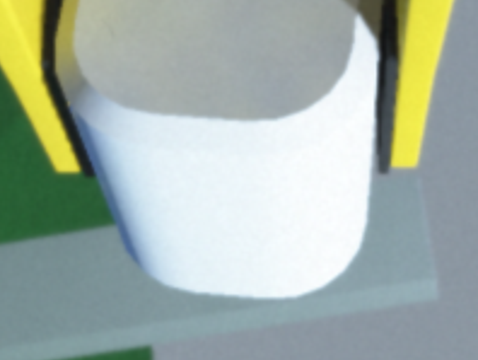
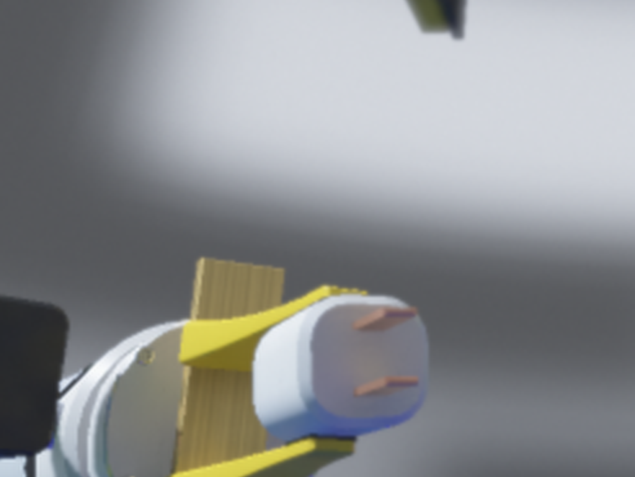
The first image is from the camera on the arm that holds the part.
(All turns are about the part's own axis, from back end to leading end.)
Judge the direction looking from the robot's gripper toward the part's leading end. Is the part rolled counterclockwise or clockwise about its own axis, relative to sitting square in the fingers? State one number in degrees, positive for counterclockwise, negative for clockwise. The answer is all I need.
-6

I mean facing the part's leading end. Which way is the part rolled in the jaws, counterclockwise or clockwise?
counterclockwise

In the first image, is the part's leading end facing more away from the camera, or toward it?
away

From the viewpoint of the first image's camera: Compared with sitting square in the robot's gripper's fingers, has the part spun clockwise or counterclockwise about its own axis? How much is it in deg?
6° clockwise

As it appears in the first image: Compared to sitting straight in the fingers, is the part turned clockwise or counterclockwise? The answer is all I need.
clockwise
